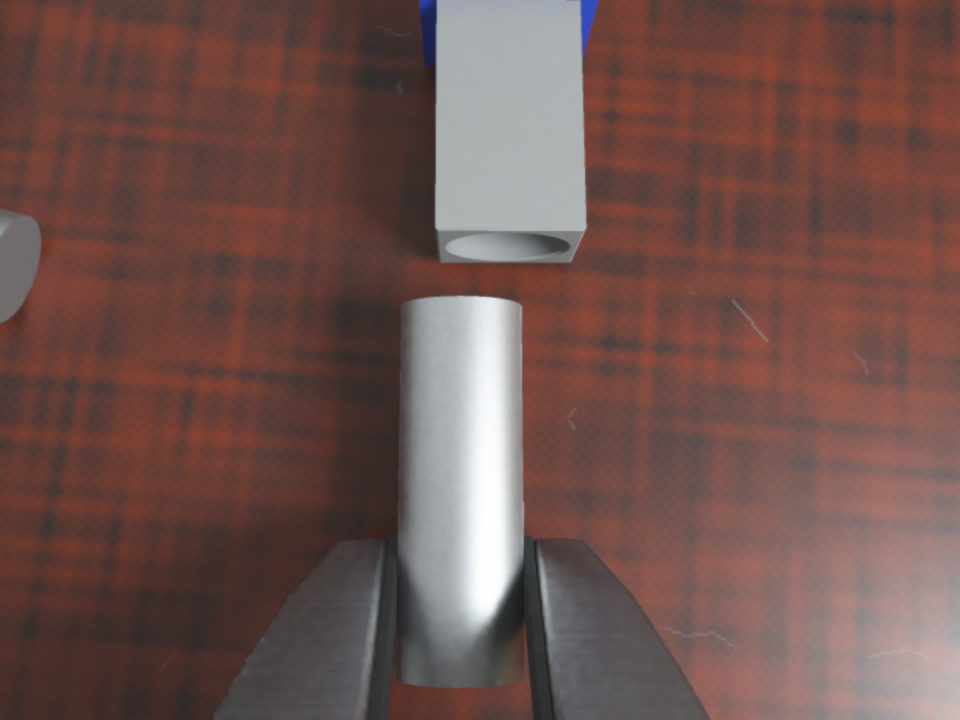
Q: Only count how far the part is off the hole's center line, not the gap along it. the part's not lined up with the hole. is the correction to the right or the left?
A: to the right
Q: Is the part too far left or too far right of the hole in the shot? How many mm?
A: Left, 7.7 mm
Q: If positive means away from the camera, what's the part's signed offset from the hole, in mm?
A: -4.6 mm
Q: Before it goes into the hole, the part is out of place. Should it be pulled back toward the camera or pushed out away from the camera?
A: Pushed out
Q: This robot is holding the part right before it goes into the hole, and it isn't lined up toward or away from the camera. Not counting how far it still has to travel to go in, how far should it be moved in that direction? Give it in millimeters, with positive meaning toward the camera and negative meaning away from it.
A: -4.6 mm
